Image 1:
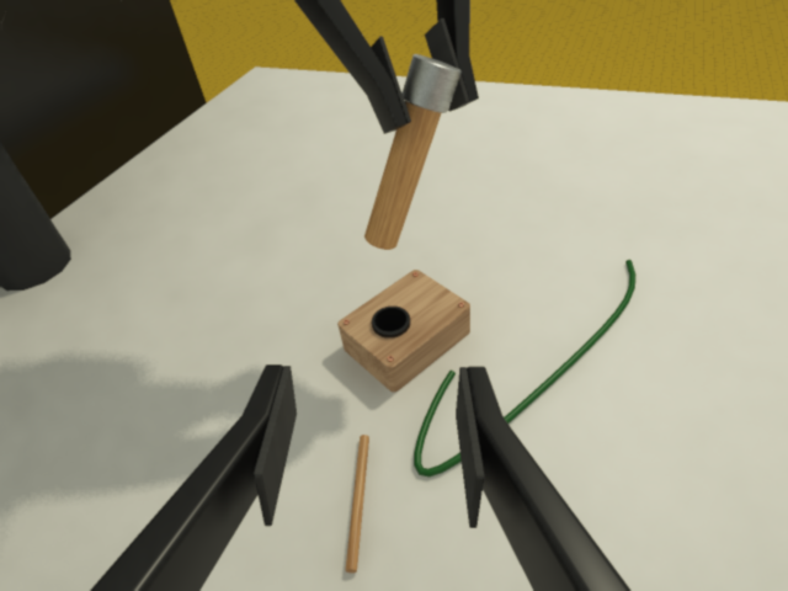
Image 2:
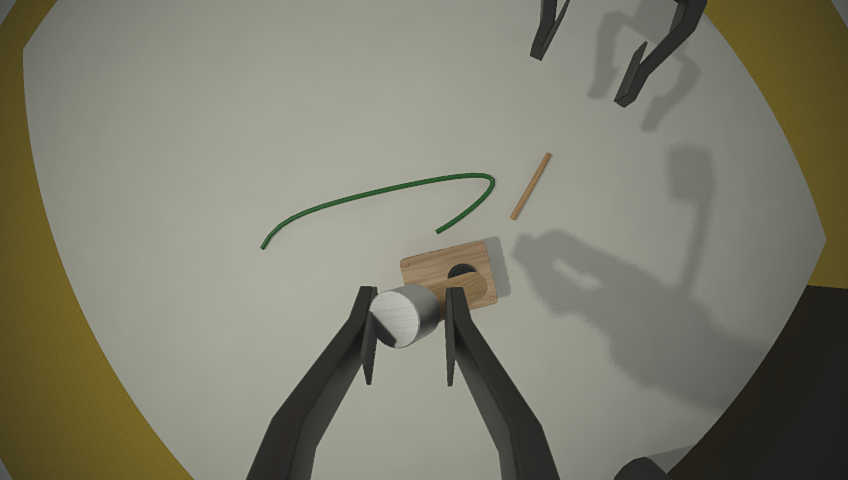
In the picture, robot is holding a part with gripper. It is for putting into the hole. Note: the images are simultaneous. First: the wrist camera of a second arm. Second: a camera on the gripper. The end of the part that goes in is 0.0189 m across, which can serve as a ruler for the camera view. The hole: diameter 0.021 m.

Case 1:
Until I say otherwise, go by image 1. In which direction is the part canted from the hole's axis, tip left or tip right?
left

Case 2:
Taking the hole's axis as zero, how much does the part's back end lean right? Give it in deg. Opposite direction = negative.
24

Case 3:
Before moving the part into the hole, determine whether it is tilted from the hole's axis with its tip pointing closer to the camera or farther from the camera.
closer

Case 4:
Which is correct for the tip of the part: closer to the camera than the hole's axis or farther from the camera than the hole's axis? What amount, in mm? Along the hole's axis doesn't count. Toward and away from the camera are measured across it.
closer, 1 mm
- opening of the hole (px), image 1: (390, 319)
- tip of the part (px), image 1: (380, 242)
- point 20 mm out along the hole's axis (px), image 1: (387, 297)
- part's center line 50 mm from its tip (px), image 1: (407, 156)
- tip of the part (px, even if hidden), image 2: (473, 286)
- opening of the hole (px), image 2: (463, 279)
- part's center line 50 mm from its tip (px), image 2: (441, 300)
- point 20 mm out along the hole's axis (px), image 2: (465, 281)
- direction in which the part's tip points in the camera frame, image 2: [0.46, -0.02, 0.89]
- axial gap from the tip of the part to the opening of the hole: 64 mm
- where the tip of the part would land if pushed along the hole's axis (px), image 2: (463, 277)
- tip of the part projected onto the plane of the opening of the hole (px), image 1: (391, 320)
